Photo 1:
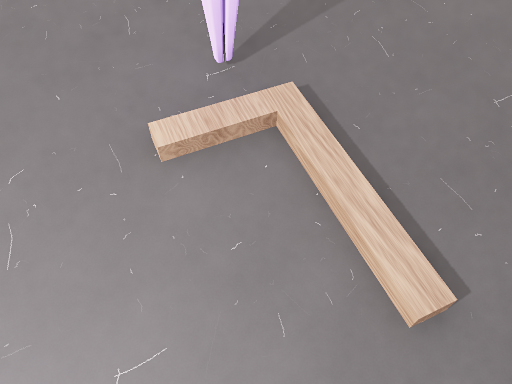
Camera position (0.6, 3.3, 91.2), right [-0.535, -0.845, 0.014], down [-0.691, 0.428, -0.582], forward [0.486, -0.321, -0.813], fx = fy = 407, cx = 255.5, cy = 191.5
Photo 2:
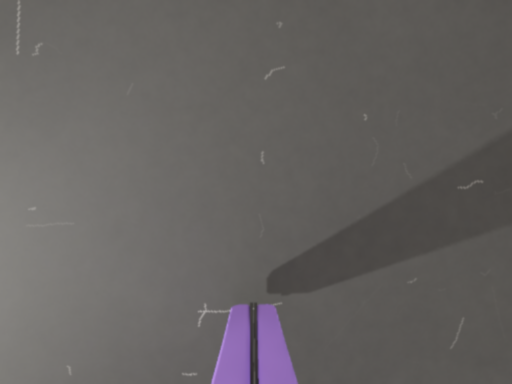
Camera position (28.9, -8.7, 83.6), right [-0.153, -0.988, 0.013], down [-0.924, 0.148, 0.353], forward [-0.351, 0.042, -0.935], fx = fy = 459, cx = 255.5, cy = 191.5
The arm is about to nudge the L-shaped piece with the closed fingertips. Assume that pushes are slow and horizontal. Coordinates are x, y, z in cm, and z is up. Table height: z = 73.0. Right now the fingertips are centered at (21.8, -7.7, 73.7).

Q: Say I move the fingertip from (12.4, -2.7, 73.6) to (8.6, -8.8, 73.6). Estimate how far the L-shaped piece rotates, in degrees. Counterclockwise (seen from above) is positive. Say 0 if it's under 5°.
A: 8
